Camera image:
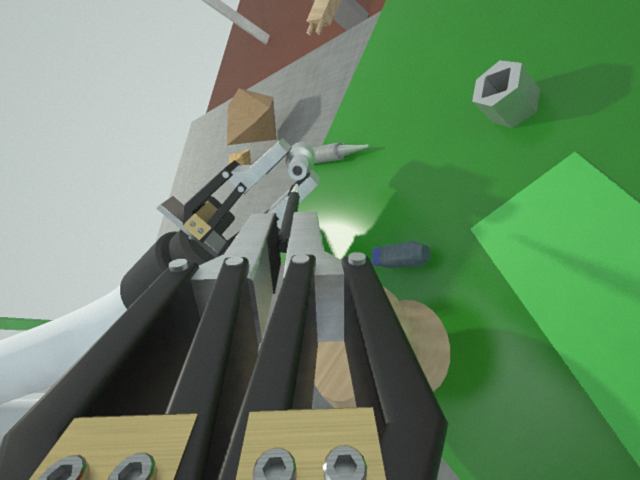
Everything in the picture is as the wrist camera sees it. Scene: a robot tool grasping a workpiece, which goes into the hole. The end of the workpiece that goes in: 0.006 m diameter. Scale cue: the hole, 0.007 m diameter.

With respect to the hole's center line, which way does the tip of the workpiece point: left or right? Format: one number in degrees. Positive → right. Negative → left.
-1

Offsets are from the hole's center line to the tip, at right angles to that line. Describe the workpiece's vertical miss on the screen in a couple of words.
Too far down
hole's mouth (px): (297, 170)
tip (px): (296, 184)
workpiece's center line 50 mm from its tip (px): (291, 211)
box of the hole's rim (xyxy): [292, 165, 302, 175]
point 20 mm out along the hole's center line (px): (295, 178)
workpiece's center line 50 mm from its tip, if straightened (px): (289, 210)
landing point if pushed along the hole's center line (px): (297, 181)
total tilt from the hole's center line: 1 deg
